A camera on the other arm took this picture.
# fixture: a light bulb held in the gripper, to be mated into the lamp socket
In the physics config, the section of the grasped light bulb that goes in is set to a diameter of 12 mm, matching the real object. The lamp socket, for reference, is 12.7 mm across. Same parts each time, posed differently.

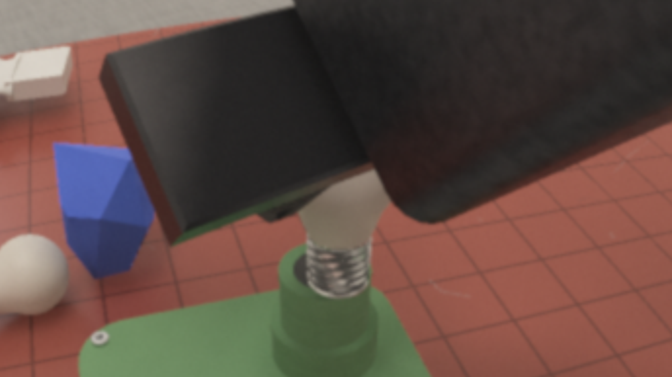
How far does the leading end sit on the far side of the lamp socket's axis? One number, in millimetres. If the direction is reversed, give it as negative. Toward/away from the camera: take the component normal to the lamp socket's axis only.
-3.7
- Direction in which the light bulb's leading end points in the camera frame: [0.01, 0.76, 0.65]

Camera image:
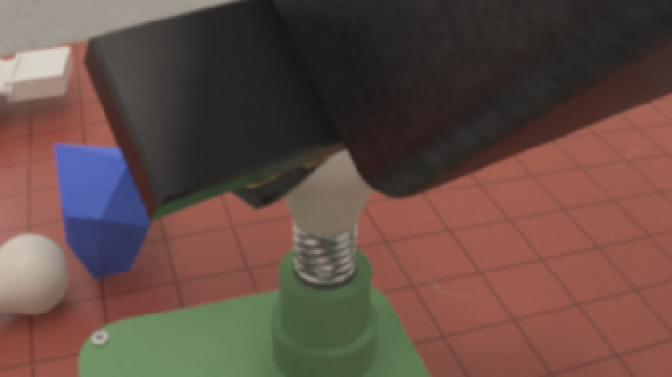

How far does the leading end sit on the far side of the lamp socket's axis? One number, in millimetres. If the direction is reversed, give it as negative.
0.2
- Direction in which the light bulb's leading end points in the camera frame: [0.01, 0.76, 0.65]

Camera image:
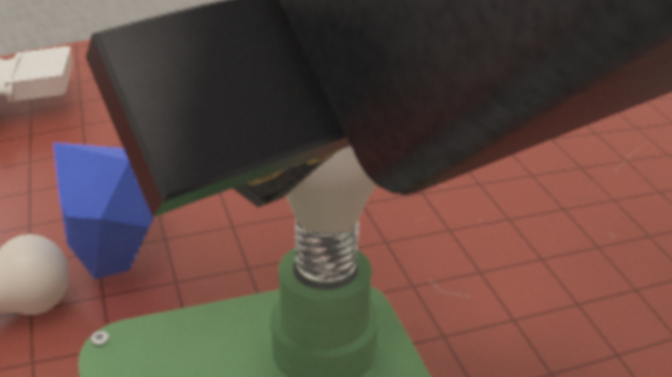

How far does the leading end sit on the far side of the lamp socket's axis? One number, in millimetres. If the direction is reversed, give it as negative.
0.1
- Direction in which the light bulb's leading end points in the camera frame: [0.01, 0.76, 0.65]

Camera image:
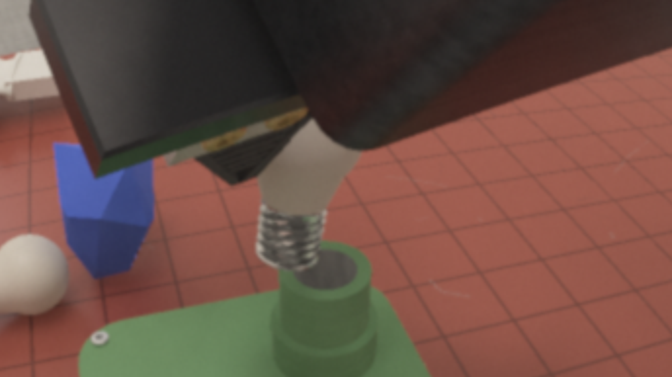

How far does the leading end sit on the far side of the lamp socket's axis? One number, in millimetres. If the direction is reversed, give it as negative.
-4.4
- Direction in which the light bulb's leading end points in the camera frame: [-0.12, 0.81, 0.57]

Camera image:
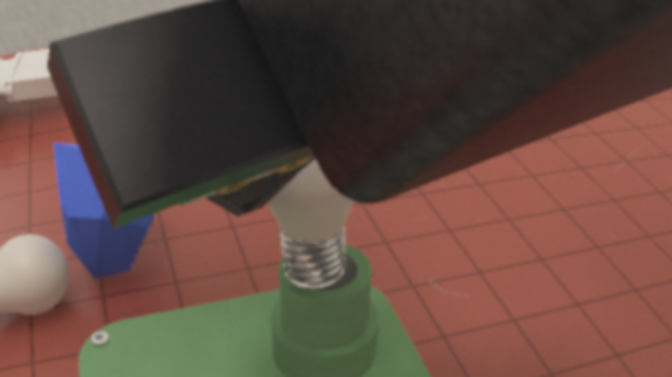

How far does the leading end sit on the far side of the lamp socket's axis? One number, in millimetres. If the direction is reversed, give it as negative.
-1.3
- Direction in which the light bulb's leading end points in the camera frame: [0.05, 0.73, 0.68]

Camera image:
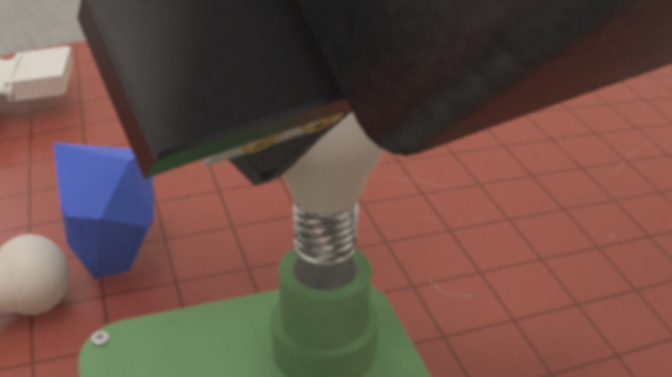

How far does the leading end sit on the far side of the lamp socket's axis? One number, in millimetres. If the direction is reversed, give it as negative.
0.0
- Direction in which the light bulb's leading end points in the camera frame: [0.01, 0.76, 0.65]

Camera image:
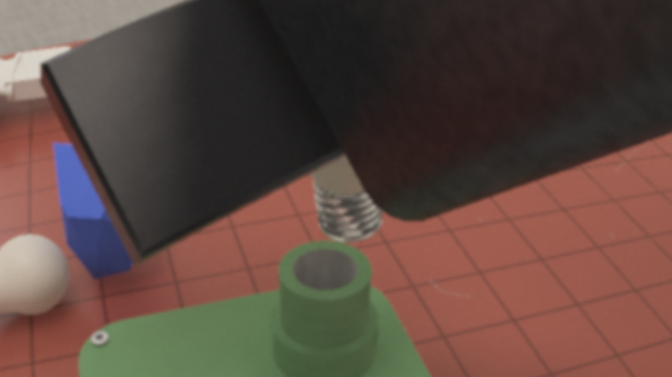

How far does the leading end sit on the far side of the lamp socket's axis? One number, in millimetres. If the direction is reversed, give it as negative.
-2.5
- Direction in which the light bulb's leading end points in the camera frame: [0.10, 0.66, 0.75]
